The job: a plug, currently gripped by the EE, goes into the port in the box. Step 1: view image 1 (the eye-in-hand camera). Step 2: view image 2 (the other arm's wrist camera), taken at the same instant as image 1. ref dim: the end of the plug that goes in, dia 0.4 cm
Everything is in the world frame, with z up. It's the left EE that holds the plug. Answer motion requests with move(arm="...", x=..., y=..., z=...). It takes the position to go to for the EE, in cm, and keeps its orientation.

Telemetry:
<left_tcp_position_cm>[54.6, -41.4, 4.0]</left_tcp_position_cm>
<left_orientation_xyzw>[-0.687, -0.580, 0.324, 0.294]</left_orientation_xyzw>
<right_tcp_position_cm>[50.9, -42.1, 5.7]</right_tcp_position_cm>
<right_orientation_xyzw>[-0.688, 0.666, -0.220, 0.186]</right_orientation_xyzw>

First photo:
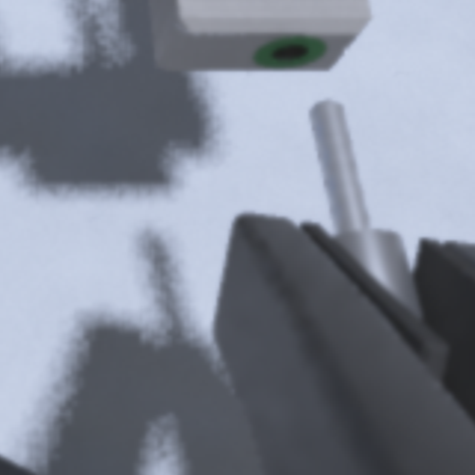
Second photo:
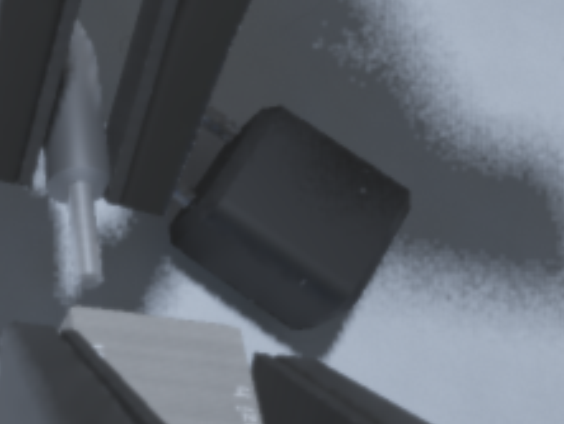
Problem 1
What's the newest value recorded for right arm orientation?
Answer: [-0.688, 0.666, -0.220, 0.186]
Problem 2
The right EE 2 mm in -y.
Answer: move(arm="right", x=50.9, y=-42.3, z=5.7)
